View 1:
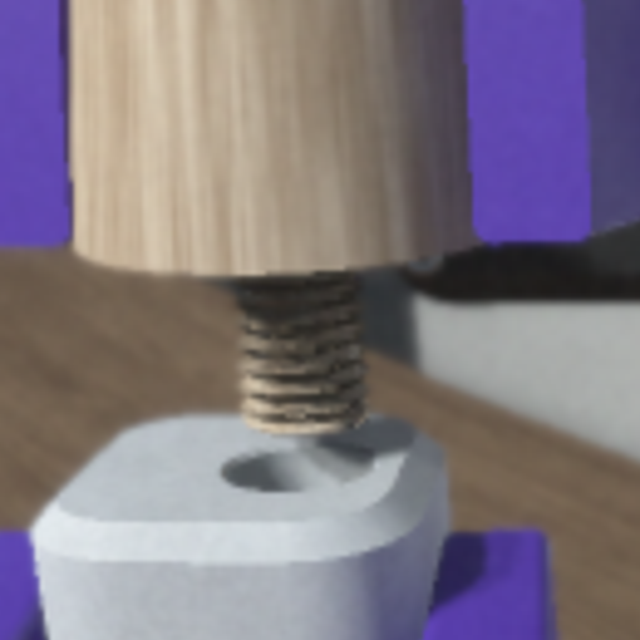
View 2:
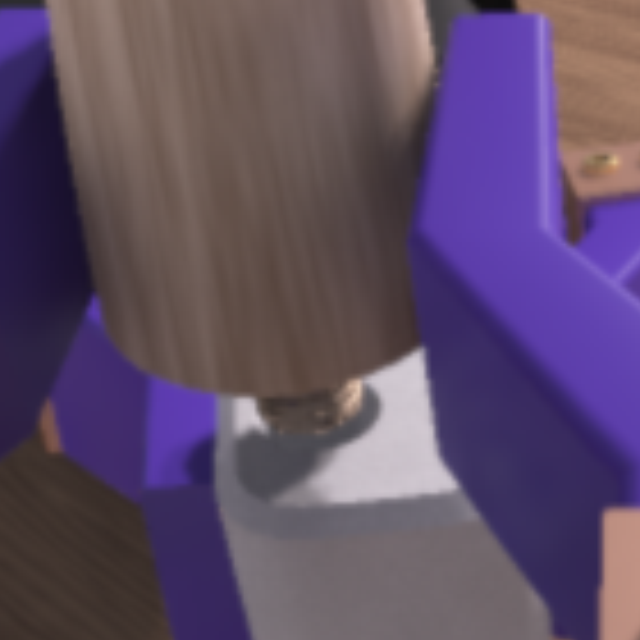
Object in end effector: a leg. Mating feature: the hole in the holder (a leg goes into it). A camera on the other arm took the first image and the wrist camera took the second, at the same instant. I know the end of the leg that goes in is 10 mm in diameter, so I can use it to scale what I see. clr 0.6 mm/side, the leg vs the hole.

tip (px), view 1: (307, 418)
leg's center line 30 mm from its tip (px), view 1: (283, 17)
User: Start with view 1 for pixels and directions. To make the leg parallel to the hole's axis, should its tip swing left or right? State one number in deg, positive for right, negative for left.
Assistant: 1
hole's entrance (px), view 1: (299, 465)
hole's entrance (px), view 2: (317, 411)
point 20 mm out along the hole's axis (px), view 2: (287, 237)
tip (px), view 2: (309, 403)
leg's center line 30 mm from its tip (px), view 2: (255, 126)
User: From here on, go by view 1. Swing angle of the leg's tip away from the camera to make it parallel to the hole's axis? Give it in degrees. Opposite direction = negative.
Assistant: 1
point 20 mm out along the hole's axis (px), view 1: (275, 200)
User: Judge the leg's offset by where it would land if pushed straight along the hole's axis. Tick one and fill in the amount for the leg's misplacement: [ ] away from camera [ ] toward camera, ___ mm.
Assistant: Away from camera, 2.2 mm
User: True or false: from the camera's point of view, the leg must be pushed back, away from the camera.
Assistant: False
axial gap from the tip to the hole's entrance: 0.29 cm
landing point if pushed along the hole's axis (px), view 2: (314, 426)
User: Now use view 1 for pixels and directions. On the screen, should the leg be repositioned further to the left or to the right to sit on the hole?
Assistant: It should be repositioned further to the left.
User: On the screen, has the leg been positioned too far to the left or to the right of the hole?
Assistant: It has been positioned too far to the right.
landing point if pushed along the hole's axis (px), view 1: (311, 455)
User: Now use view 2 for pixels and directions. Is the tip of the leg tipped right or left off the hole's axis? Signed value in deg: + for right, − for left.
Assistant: 1
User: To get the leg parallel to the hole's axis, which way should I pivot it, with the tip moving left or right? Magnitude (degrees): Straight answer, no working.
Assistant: left, 1°
